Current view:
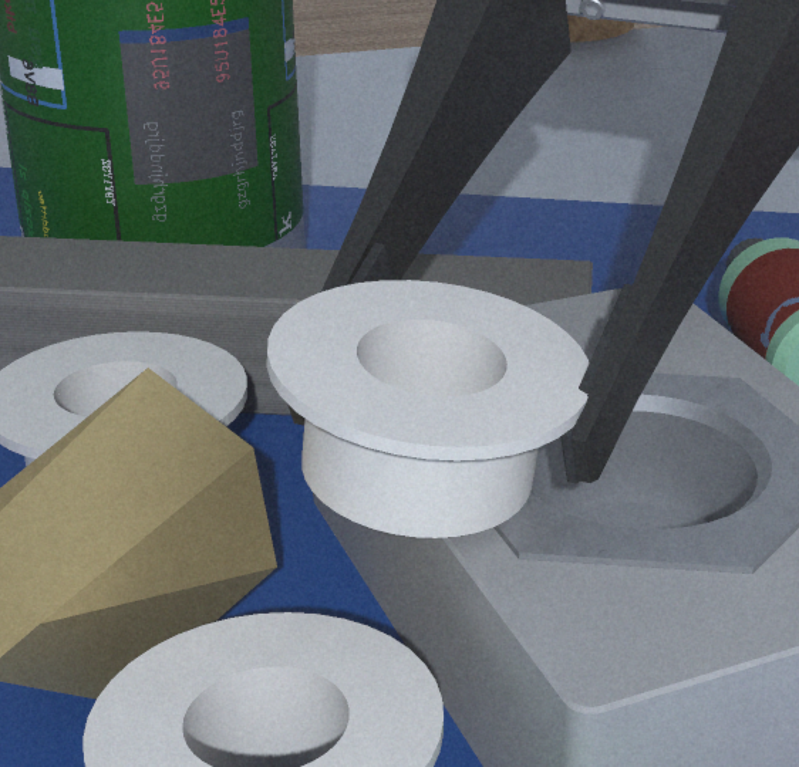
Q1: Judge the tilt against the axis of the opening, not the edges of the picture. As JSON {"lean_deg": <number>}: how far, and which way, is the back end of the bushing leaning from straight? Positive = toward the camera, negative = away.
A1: {"lean_deg": 2}

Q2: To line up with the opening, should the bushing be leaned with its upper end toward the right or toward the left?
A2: Its upper end should be leaned toward the left.

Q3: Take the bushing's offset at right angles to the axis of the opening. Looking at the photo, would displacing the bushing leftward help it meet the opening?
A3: No

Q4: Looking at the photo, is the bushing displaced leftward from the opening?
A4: Yes

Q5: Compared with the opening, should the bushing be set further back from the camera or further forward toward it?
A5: Further back

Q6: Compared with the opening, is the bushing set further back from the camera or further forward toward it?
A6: Further forward
